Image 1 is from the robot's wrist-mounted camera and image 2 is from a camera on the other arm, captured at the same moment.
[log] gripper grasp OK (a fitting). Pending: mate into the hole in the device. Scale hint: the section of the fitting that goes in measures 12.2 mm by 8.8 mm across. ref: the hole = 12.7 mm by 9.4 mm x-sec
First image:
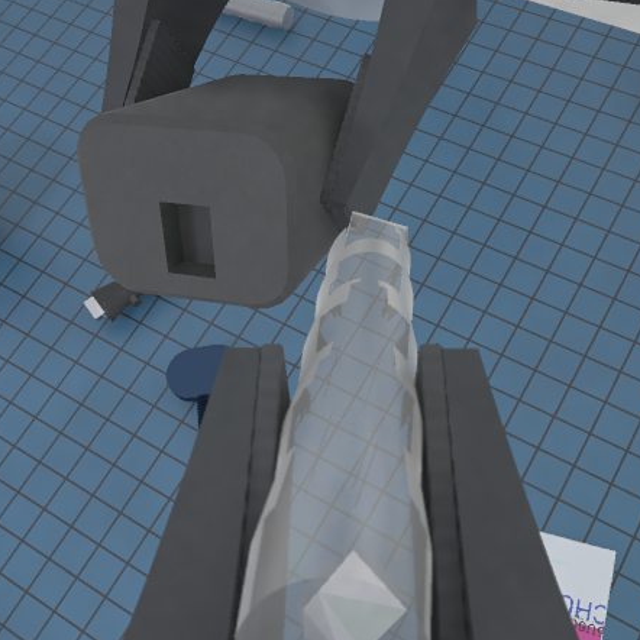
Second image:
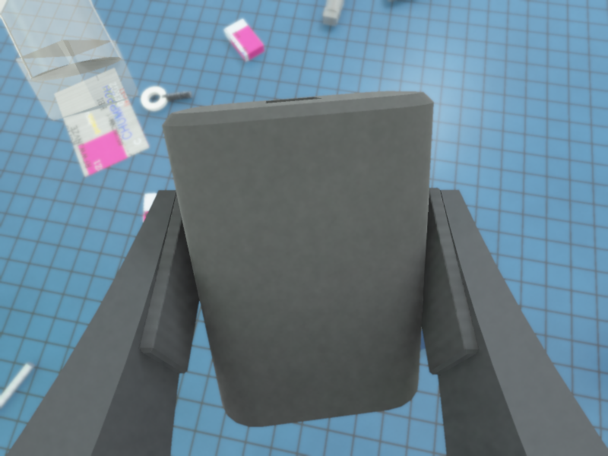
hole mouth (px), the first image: (188, 240)
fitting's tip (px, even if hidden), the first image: (369, 254)
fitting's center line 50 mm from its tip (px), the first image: (353, 416)
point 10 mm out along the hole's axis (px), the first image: (159, 260)
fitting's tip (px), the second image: (98, 107)
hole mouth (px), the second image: (291, 99)
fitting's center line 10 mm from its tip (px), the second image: (66, 43)
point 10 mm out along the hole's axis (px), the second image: (286, 36)
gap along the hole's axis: 0.14 cm
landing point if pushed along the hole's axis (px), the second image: (101, 116)
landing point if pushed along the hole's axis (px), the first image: (371, 252)
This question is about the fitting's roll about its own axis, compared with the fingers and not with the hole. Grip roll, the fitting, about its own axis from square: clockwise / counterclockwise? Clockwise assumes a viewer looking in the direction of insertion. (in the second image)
clockwise
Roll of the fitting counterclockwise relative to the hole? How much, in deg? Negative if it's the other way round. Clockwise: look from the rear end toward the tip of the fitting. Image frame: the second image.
-14
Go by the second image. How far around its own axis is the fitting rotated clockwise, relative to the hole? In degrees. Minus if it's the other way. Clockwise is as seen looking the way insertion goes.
14
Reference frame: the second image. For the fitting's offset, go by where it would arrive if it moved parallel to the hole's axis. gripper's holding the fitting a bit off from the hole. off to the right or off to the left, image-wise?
to the left
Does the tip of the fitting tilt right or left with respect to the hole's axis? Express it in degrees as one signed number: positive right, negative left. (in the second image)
12
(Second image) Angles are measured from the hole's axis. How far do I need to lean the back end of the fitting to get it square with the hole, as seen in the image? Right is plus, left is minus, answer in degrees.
12°
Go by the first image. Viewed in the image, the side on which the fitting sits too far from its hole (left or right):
Right
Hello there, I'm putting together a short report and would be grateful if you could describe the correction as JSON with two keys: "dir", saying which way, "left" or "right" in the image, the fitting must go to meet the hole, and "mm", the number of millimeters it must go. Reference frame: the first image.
{"dir": "left", "mm": 32.6}
